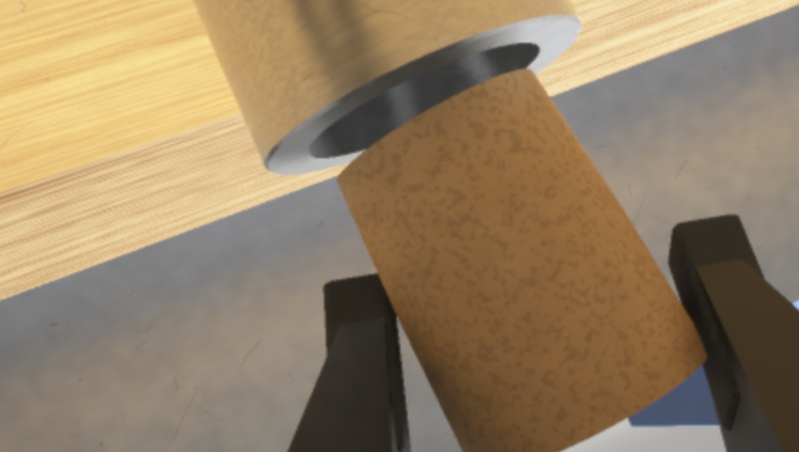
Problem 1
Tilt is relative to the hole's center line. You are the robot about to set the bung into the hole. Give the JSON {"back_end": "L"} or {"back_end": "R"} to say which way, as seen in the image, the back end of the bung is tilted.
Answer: {"back_end": "R"}

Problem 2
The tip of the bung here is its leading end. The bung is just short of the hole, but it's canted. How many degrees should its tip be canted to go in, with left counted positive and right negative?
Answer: -5°
